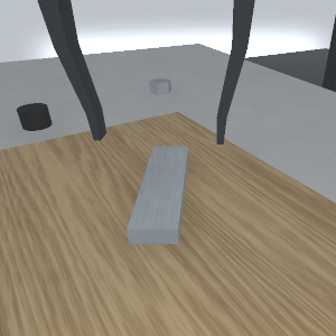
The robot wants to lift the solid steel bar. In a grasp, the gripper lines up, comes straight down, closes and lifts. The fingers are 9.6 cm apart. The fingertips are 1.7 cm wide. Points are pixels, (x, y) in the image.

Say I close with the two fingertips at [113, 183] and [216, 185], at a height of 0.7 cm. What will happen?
It's held firmly, and lifts cleanly.
